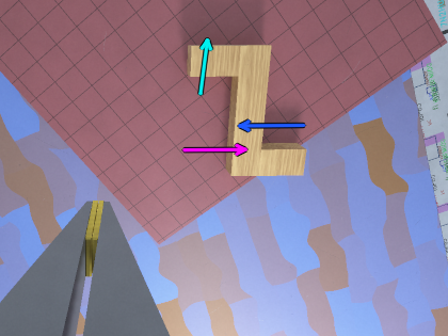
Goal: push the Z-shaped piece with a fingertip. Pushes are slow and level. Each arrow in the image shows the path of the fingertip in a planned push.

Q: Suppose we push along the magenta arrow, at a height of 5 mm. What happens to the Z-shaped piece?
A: It slides, and turns counterclockwise by about 15° (seen from above).
